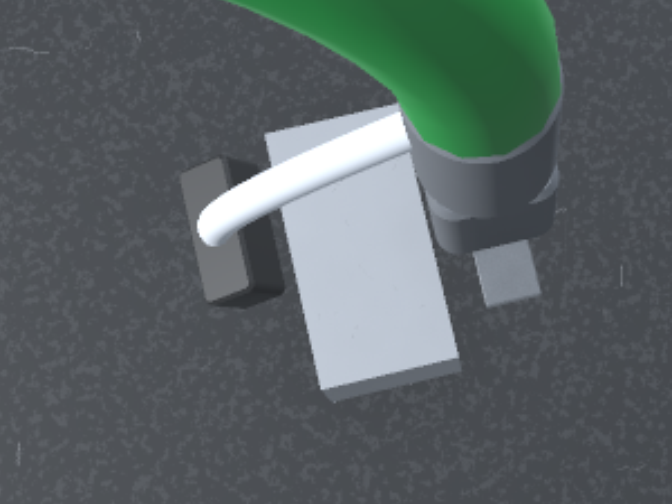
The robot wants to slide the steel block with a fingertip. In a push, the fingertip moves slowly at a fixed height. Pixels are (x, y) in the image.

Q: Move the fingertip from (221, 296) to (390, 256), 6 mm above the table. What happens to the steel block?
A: It slides along with almost no turn.

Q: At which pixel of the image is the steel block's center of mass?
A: (365, 254)

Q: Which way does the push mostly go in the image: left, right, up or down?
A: right
